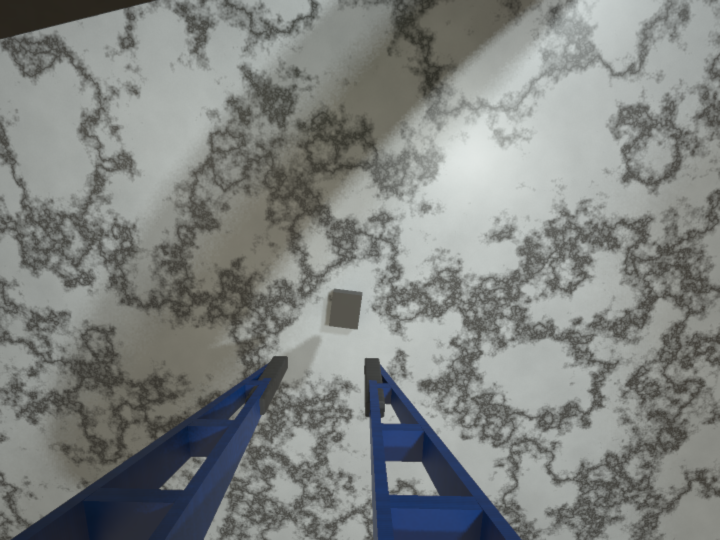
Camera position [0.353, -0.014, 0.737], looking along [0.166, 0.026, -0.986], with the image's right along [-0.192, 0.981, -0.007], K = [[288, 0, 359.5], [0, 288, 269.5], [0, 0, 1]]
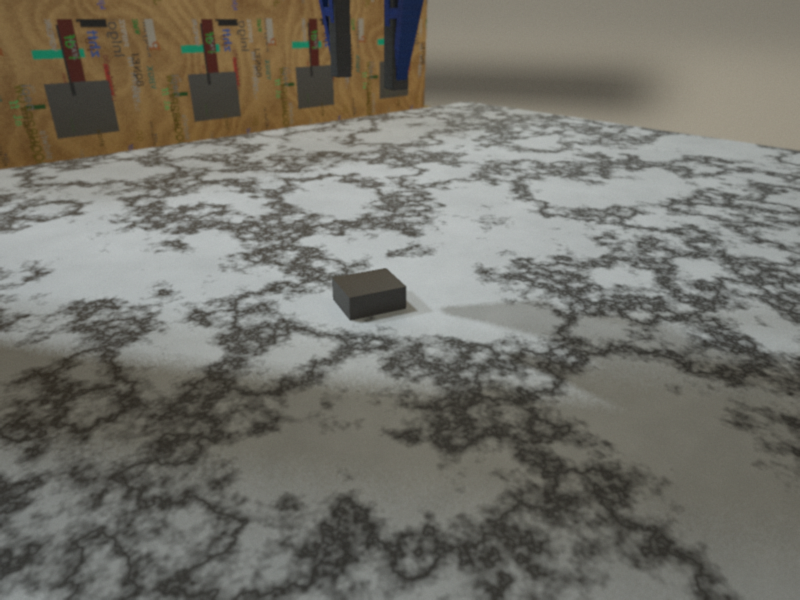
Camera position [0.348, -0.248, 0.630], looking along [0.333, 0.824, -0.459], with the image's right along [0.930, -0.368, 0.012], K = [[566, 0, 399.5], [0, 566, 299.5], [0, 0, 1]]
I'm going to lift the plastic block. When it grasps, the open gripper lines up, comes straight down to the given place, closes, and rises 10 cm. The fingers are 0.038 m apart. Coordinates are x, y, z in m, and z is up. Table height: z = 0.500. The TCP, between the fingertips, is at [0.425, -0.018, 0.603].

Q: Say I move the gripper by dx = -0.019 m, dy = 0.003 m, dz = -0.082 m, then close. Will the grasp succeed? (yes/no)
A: no

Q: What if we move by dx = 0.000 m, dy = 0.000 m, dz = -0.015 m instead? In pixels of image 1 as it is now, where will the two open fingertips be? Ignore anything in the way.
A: [295, 349] and [364, 350]

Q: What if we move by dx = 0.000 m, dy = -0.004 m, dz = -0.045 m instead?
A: [298, 327] and [357, 329]

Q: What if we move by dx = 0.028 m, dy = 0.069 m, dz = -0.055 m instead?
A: [397, 378] and [450, 380]

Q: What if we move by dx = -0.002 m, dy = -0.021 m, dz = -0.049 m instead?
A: [275, 317] and [332, 319]
